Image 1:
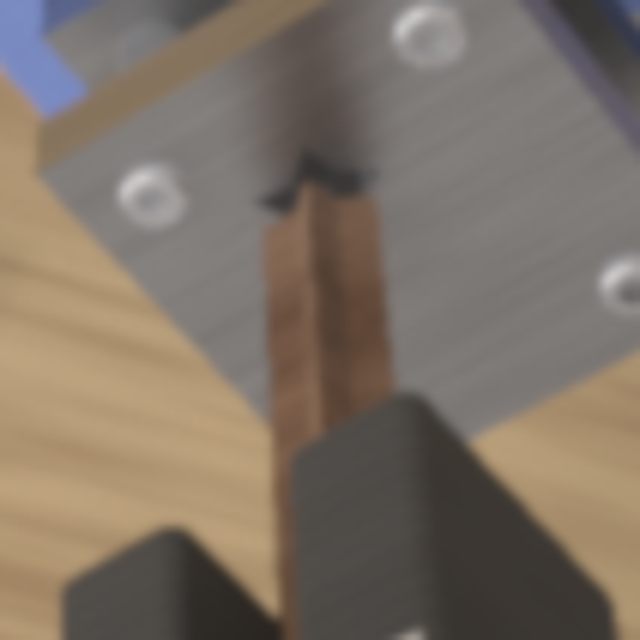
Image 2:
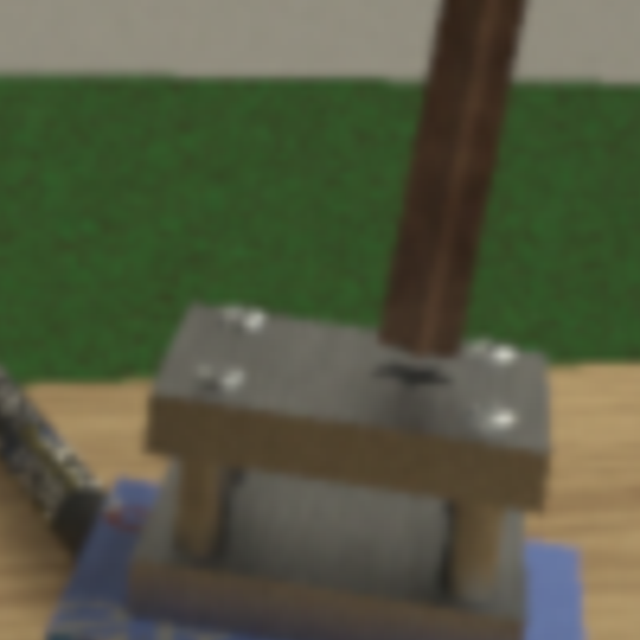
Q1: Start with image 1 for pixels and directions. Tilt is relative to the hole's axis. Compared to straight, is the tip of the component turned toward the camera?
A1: No

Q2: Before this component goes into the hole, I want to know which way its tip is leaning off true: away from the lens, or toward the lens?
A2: Away from the lens
